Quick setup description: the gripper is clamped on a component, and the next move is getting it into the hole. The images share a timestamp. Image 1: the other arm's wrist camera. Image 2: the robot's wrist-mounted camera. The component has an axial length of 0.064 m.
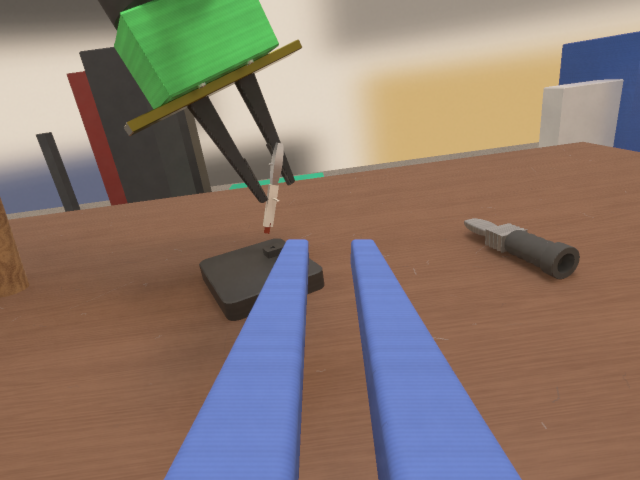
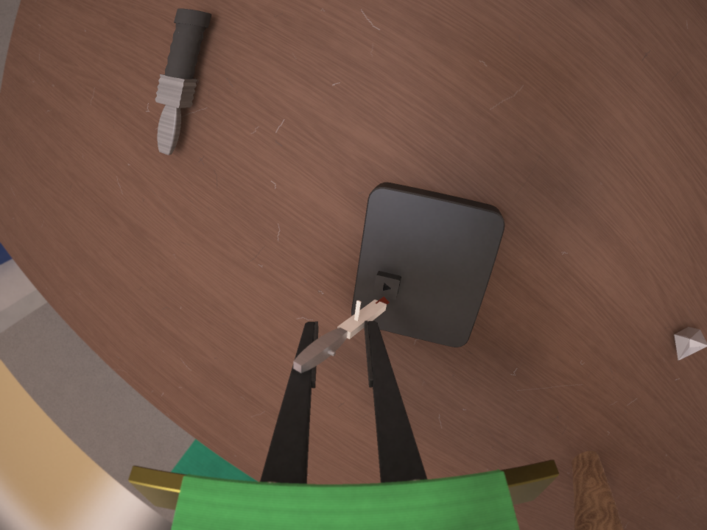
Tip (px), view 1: (266, 233)
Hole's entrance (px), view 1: (272, 247)
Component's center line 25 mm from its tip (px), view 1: (271, 198)
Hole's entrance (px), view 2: (386, 287)
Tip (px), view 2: (385, 300)
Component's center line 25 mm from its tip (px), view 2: (356, 322)
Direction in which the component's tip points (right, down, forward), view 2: [0.56, -0.30, 0.77]
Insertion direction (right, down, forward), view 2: [0.27, -0.40, 0.88]
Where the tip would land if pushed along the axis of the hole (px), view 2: (389, 289)
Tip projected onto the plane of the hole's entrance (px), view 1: (269, 247)
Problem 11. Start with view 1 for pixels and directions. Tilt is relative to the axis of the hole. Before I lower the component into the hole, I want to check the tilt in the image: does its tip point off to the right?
No
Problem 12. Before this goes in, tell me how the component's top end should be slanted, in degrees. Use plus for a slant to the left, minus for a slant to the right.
+18°
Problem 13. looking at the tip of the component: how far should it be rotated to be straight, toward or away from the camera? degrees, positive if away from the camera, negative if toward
+6°
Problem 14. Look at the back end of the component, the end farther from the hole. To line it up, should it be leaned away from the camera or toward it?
Toward it
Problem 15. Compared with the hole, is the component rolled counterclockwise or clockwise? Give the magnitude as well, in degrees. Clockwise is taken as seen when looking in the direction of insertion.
Unclear from this view: somewhere between 26 degrees clockwise and 8 degrees counterclockwise. A closer look or another angle would help.
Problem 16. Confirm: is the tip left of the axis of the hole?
Yes
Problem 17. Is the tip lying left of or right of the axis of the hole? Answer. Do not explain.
Left
